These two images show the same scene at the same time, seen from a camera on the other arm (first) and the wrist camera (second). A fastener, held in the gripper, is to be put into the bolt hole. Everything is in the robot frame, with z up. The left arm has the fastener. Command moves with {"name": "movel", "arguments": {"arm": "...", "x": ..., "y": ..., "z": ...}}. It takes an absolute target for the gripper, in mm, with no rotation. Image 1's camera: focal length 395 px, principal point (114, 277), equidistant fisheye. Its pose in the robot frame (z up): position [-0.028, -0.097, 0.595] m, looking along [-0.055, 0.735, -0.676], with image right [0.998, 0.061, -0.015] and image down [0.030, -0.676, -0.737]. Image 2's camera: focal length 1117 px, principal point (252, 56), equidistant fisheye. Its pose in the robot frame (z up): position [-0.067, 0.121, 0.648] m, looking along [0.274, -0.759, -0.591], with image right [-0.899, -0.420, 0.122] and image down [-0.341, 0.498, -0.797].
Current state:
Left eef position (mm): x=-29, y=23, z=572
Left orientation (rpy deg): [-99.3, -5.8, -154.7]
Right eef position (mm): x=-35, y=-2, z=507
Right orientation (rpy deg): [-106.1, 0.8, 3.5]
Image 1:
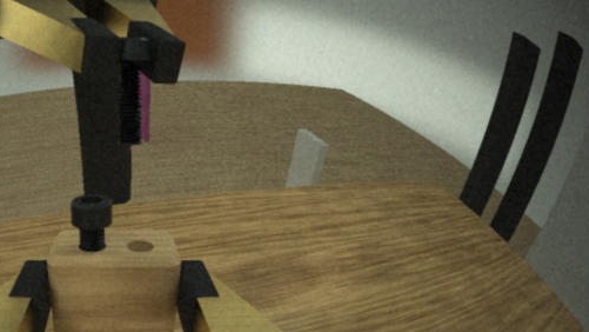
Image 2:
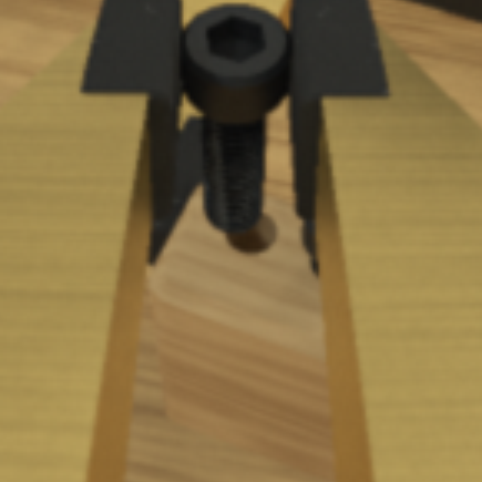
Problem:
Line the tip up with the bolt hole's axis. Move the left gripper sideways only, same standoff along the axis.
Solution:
{"name": "movel", "arguments": {"arm": "left", "x": -25, "y": 8, "z": 575}}
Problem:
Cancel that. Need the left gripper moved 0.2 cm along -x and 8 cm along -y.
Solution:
{"name": "movel", "arguments": {"arm": "left", "x": -31, "y": -57, "z": 572}}
